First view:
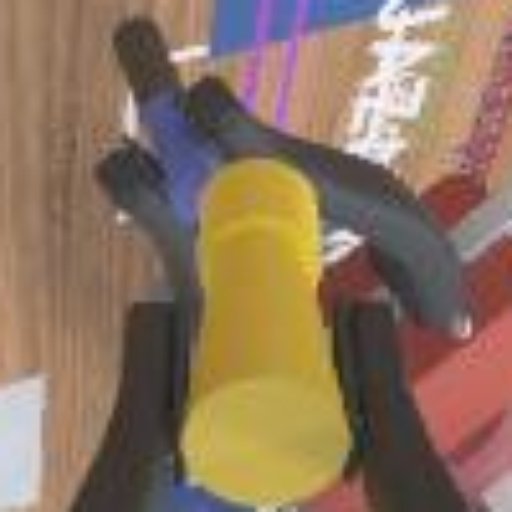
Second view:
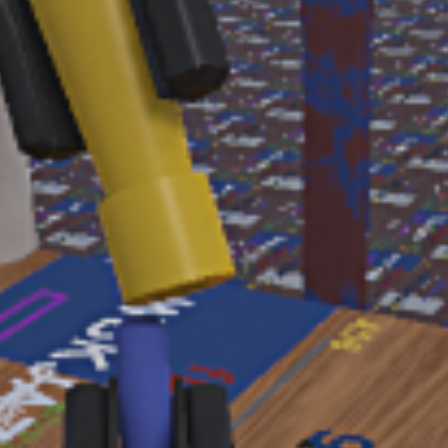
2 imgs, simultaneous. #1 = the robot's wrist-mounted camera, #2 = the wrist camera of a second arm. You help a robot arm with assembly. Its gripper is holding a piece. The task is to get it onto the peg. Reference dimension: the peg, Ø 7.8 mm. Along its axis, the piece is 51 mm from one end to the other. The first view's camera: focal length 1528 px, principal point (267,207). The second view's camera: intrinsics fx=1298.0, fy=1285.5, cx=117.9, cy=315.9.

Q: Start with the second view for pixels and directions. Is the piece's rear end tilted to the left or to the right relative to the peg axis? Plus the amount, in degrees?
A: Left, 12 degrees

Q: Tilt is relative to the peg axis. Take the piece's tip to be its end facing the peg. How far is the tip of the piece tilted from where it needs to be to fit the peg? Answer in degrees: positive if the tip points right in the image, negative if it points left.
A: +12°

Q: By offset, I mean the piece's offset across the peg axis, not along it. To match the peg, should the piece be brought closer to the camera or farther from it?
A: Farther
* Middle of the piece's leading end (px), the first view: (257,208)
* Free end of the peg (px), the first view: (200,203)
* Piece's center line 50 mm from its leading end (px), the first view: (265,435)
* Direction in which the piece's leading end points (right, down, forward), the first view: [-0.02, -0.53, 0.85]
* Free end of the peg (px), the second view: (138,315)
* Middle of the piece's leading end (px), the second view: (180,291)
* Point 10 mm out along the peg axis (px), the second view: (134,250)
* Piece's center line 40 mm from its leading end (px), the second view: (106,36)
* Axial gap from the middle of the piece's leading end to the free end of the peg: 2.8 mm
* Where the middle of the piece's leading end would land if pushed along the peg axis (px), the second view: (182,309)
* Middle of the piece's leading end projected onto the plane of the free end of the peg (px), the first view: (254,200)

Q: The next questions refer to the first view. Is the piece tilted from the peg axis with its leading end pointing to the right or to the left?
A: Right

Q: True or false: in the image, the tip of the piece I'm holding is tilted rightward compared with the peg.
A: True
